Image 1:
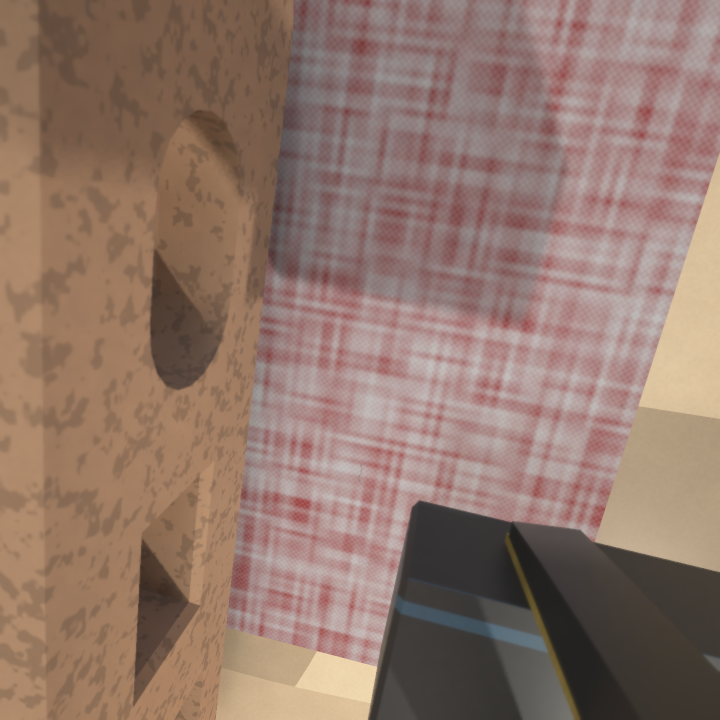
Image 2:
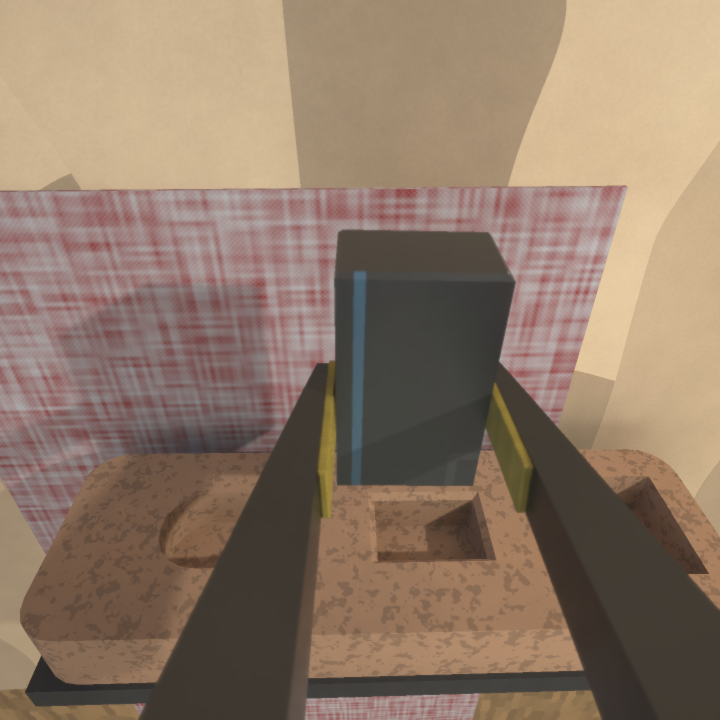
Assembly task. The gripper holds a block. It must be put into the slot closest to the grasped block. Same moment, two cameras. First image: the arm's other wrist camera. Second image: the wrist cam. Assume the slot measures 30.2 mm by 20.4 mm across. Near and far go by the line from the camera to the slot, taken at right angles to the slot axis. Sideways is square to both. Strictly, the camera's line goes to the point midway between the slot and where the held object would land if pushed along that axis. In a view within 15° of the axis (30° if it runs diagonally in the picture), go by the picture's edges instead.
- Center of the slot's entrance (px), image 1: [176, 575]
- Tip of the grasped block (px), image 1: [388, 619]
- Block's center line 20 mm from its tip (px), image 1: [527, 656]
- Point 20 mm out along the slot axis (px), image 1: [284, 604]
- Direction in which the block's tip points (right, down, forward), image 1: [-0.97, -0.21, 0.11]
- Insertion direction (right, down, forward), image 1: [-0.97, -0.21, 0.11]
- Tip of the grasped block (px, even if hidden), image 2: [401, 455]
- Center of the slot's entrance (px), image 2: [428, 524]
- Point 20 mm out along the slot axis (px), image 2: [435, 476]
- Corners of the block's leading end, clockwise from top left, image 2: [343, 428], [455, 429], [467, 485], [341, 484]
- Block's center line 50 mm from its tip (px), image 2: [419, 253]
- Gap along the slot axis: 38 mm
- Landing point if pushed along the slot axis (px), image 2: [393, 553]
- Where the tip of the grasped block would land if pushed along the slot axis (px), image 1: [150, 555]
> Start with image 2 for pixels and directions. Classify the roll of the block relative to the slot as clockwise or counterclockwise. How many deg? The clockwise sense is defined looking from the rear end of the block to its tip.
Clockwise, 1 degree
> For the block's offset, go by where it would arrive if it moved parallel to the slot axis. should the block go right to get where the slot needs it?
yes
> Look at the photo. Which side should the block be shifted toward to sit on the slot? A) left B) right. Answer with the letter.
B
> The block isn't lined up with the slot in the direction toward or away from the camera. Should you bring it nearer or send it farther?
Farther
